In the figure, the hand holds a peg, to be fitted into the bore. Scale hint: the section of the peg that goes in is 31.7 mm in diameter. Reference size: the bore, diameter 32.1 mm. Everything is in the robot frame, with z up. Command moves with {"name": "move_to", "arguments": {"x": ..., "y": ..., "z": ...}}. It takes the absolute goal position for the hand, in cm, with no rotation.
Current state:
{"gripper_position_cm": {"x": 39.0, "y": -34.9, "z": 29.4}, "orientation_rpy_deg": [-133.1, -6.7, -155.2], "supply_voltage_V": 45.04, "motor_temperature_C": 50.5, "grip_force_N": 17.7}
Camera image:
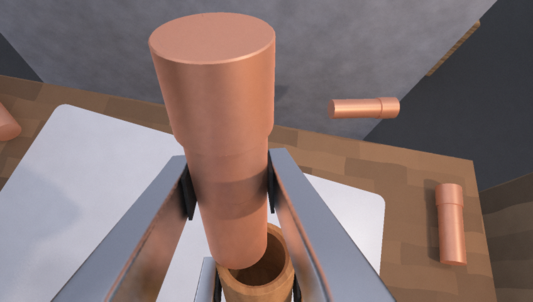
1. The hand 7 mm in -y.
{"name": "move_to", "arguments": {"x": 39.0, "y": -35.6, "z": 29.4}}
